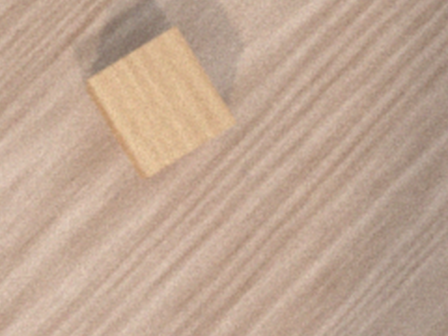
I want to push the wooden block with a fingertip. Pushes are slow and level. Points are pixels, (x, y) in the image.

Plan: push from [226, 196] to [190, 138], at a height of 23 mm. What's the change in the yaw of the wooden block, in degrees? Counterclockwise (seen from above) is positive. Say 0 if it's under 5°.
0
